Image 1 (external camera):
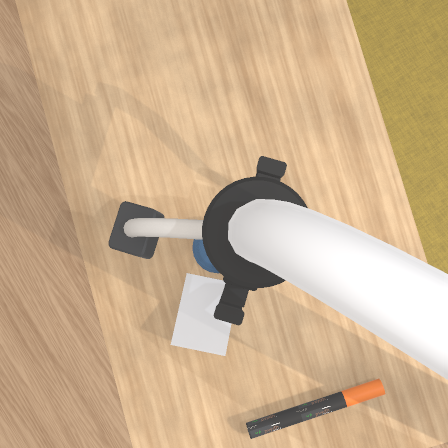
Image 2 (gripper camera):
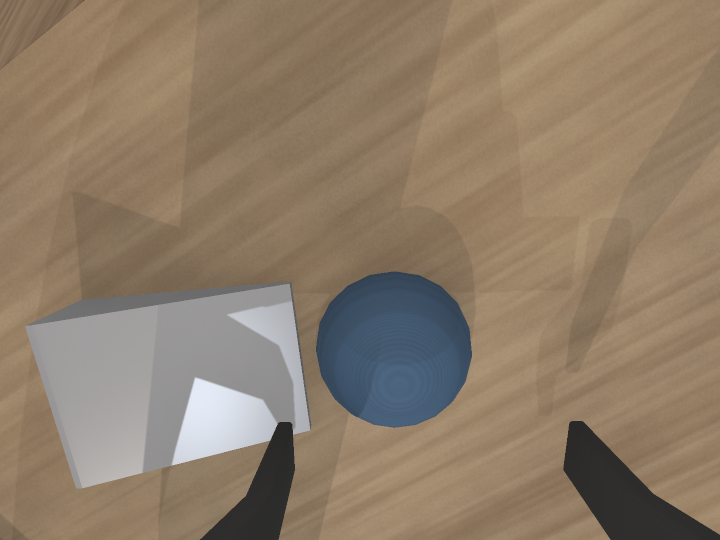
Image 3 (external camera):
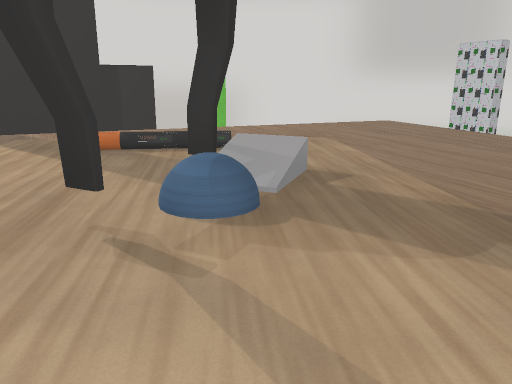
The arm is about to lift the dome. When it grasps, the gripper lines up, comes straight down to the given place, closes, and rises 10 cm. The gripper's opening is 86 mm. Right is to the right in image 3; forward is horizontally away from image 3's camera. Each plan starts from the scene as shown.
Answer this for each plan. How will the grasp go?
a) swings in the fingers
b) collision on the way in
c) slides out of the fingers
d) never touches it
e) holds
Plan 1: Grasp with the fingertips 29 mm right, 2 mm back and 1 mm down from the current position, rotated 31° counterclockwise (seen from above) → c
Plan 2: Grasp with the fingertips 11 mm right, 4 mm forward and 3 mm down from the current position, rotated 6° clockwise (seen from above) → c
